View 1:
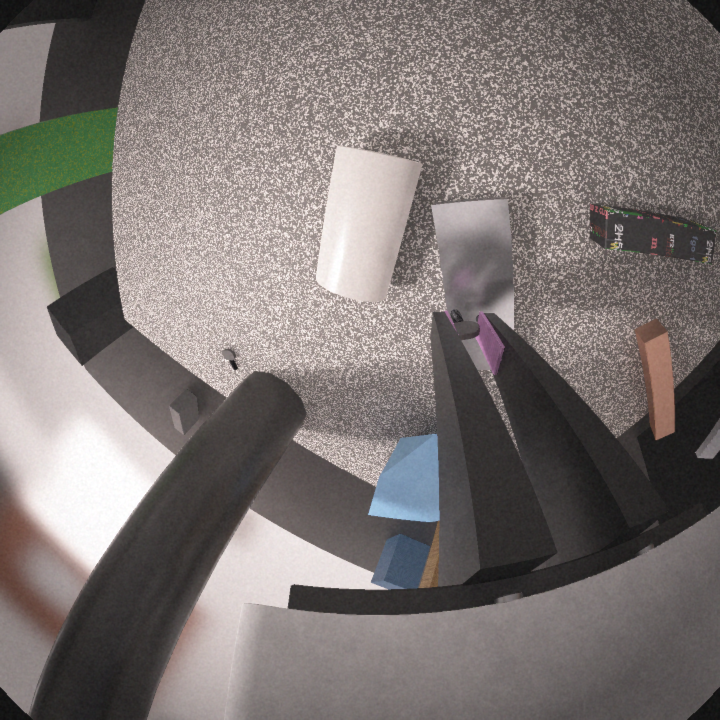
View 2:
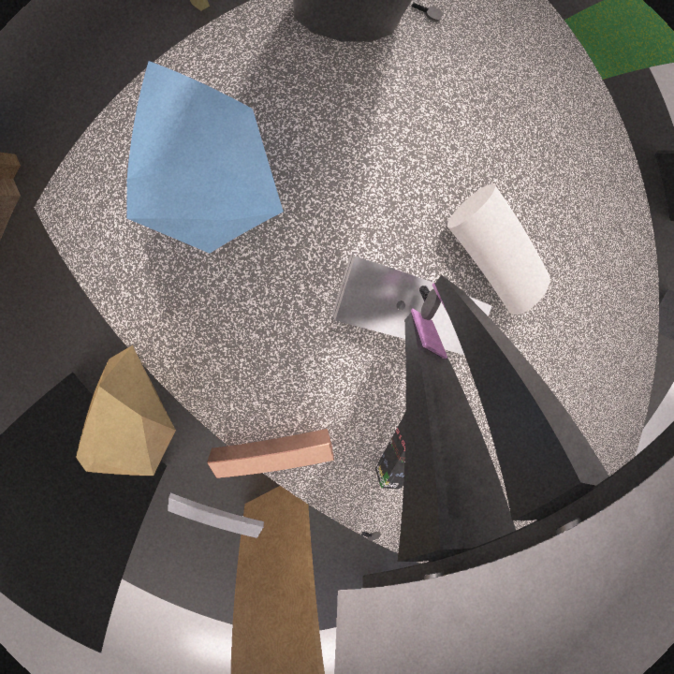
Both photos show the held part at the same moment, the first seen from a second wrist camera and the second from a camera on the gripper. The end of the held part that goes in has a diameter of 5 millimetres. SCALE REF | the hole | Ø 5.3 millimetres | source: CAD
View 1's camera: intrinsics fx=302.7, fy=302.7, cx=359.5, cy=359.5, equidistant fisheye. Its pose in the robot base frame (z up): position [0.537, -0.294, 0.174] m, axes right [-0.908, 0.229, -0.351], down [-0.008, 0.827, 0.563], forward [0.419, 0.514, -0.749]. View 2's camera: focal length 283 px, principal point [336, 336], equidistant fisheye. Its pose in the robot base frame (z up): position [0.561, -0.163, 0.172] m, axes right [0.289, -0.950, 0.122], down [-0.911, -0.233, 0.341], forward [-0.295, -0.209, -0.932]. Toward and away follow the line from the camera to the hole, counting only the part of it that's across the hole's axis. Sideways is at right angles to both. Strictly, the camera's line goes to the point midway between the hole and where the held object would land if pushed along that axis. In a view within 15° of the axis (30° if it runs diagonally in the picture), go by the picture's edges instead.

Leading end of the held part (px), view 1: [454, 313]
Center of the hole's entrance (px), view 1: [480, 319]
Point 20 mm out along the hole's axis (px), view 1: [479, 338]
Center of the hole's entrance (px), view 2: [401, 305]
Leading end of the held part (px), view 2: [423, 289]
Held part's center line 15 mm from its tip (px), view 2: [430, 303]
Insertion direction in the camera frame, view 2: [-0.12, -0.34, 0.93]
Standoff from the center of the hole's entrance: 6.2 mm
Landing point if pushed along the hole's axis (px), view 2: [419, 287]
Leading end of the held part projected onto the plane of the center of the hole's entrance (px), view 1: [455, 308]

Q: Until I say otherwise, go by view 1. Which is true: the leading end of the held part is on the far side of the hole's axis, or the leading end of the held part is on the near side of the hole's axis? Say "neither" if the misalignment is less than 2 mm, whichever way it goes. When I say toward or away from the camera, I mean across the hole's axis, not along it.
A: Near side

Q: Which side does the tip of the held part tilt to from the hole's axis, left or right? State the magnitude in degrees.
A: 18° left

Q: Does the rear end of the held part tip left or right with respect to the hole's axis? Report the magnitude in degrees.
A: 18° right
